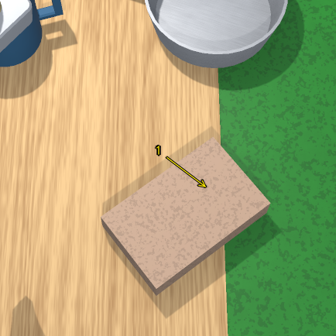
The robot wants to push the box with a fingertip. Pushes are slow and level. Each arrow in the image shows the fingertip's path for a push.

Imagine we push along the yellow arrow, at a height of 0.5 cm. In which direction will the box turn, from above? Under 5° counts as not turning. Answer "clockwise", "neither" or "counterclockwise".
clockwise
